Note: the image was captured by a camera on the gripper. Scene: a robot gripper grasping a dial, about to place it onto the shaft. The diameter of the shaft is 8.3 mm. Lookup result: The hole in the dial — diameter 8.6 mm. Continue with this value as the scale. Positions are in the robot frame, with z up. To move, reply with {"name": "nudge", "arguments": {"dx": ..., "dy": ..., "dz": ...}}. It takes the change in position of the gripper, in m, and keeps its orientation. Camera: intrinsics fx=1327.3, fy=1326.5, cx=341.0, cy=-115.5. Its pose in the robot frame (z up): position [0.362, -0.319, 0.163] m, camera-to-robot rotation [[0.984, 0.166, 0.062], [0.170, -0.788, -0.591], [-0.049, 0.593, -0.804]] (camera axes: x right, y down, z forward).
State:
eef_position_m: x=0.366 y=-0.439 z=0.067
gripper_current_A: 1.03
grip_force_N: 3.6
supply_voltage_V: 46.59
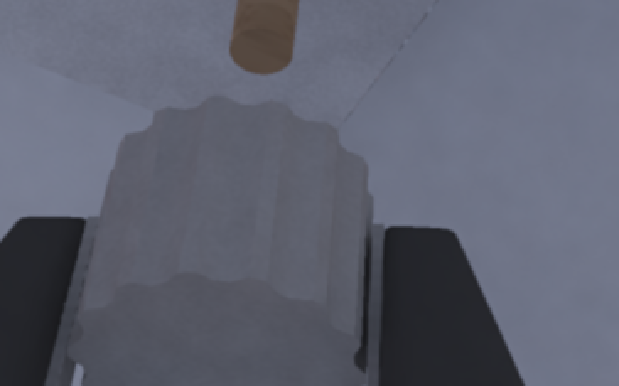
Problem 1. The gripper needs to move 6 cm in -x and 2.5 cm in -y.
{"name": "nudge", "arguments": {"dx": -0.060, "dy": -0.025, "dz": 0.000}}
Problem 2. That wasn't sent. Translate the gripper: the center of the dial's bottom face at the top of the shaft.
{"name": "nudge", "arguments": {"dx": 0.000, "dy": 0.000, "dz": -0.023}}
